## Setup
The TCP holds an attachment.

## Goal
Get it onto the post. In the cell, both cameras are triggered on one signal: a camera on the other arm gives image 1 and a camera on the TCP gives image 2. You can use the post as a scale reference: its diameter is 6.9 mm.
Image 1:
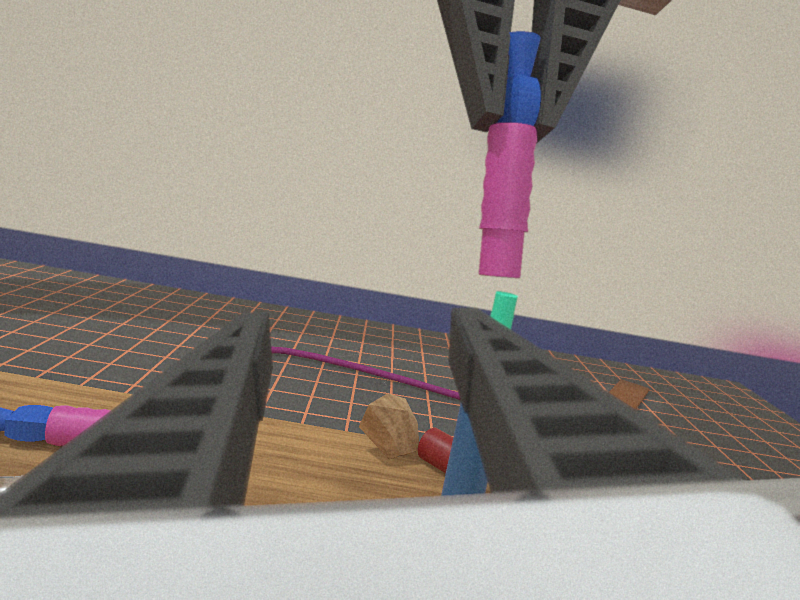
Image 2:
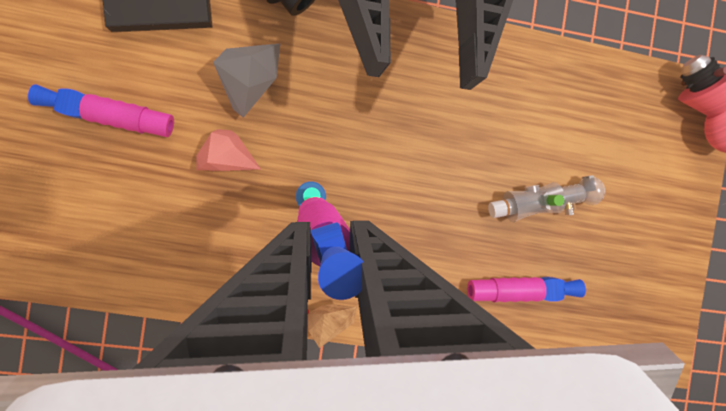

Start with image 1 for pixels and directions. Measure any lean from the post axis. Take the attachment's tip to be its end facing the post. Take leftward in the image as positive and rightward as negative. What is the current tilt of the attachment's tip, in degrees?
-7°

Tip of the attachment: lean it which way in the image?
Left

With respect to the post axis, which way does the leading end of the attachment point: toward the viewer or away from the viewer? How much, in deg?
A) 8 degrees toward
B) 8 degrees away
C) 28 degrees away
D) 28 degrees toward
A

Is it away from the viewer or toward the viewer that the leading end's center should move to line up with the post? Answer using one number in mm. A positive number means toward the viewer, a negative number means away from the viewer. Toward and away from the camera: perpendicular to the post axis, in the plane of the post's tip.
6

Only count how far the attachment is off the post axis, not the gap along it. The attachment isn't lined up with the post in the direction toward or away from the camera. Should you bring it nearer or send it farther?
Nearer

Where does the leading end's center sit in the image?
(499, 276)

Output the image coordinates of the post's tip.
(506, 294)

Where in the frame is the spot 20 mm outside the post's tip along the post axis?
(520, 230)

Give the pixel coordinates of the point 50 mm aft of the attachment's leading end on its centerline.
(513, 117)

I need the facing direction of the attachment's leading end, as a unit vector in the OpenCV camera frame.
[-0.08, 0.99, 0.06]

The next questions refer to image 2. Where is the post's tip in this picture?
(311, 196)

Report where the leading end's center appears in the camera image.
(315, 213)

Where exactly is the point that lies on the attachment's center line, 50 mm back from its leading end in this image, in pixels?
(330, 248)

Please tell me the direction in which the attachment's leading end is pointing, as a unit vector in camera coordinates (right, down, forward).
[-0.18, -0.19, 0.96]

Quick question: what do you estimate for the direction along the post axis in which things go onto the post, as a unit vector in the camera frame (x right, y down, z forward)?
[-0.12, -0.02, 0.99]

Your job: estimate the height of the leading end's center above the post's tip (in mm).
4 mm

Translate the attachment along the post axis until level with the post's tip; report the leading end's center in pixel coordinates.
(314, 213)

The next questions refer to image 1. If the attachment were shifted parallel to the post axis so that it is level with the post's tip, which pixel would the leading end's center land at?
(496, 288)

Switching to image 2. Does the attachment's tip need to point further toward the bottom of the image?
Yes

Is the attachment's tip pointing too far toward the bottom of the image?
No

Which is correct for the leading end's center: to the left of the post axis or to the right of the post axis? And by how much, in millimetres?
Right, 1 mm

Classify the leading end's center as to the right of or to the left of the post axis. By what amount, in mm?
Right, 1 mm
